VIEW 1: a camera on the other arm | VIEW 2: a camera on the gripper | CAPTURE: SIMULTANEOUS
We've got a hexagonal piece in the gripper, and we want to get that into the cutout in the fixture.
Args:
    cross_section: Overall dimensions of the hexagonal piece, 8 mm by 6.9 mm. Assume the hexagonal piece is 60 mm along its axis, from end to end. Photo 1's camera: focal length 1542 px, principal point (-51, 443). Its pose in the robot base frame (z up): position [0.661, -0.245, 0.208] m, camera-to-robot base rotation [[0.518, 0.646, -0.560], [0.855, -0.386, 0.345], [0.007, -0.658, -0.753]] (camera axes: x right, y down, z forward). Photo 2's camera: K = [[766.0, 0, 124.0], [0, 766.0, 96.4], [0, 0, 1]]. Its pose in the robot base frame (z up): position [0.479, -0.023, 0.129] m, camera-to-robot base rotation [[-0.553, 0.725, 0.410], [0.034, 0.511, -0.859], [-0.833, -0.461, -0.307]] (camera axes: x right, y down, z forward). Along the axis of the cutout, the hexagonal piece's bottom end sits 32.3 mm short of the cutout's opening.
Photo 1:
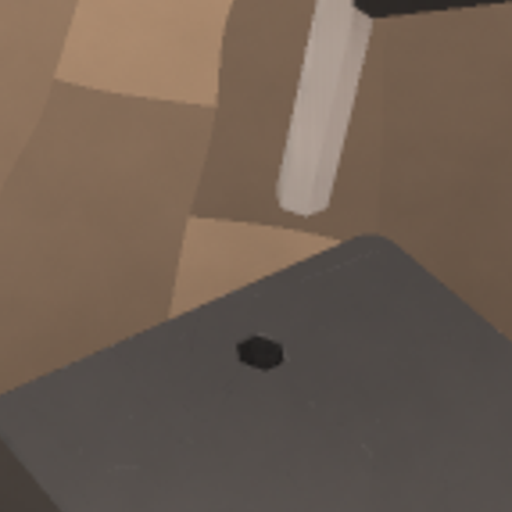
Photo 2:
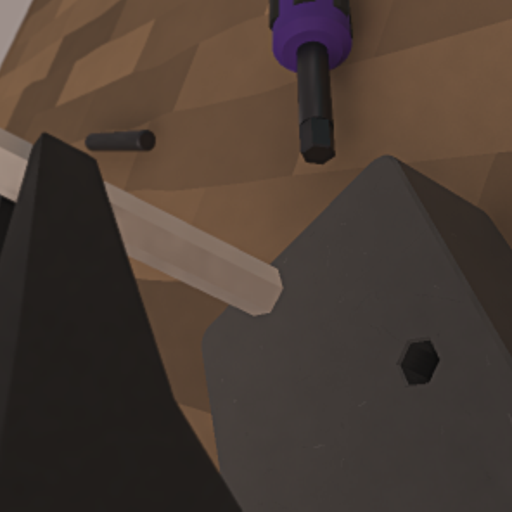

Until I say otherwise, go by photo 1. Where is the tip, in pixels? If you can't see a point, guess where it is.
(301, 198)
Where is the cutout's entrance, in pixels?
(261, 351)
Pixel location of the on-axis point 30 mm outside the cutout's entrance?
(293, 209)
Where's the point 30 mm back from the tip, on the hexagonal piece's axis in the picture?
(341, 24)
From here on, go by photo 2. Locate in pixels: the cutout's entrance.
(417, 361)
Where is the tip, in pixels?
(265, 292)
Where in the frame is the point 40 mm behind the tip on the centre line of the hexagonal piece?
(40, 181)
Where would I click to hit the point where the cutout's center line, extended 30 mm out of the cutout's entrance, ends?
(279, 292)
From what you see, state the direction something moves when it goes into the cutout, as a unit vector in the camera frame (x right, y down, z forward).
[0.83, 0.46, 0.31]
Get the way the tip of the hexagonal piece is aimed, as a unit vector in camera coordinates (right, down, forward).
[0.83, 0.46, 0.31]
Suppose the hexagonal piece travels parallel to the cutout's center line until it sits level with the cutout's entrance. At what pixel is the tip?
(416, 366)
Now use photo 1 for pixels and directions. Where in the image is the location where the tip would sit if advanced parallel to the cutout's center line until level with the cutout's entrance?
(266, 351)
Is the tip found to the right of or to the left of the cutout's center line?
right
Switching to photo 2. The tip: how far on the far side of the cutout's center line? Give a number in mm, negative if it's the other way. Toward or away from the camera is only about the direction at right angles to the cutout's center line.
0
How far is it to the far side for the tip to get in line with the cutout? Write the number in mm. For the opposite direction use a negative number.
0
